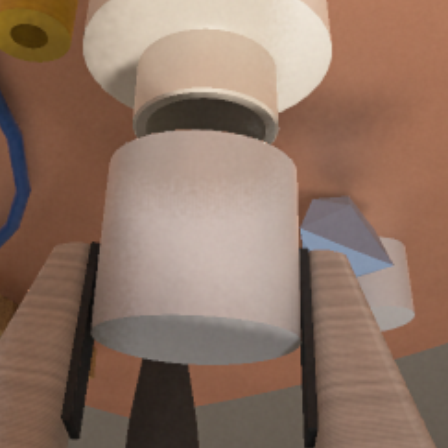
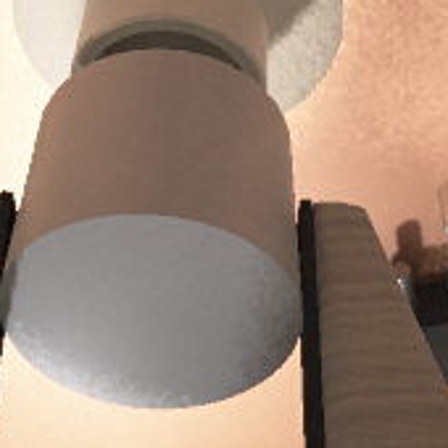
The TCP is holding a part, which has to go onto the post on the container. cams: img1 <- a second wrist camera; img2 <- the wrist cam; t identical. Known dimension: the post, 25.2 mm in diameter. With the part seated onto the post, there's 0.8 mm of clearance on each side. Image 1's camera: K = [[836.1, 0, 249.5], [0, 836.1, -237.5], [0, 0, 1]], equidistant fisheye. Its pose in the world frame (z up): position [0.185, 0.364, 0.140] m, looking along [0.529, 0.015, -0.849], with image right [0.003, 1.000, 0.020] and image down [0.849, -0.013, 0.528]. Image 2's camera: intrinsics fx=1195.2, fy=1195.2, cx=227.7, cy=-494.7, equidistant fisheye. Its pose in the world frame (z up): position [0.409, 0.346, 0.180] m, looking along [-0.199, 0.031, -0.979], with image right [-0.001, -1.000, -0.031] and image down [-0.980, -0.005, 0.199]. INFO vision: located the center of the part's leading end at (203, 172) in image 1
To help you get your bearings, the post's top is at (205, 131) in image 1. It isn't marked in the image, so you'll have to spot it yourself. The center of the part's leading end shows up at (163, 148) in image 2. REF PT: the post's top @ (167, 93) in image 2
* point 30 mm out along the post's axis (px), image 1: (203, 289)
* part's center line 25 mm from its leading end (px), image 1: (197, 314)
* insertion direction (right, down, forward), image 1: [-0.02, -0.53, 0.85]
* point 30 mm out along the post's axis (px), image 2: (146, 263)
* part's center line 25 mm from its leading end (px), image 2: (152, 289)
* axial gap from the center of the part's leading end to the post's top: 9.2 mm
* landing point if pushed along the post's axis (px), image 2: (169, 101)
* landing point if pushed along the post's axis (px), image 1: (204, 127)
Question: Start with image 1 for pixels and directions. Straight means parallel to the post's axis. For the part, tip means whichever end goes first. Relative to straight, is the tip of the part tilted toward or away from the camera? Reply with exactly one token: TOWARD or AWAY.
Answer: TOWARD
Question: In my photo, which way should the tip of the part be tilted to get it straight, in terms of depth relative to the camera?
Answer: Away from the camera
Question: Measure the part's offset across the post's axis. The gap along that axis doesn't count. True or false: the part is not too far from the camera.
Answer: True
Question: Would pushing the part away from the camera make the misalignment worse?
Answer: No
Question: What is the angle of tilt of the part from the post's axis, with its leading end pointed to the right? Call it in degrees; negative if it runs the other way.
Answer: 1
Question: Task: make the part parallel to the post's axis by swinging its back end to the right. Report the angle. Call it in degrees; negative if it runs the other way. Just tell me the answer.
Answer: 1
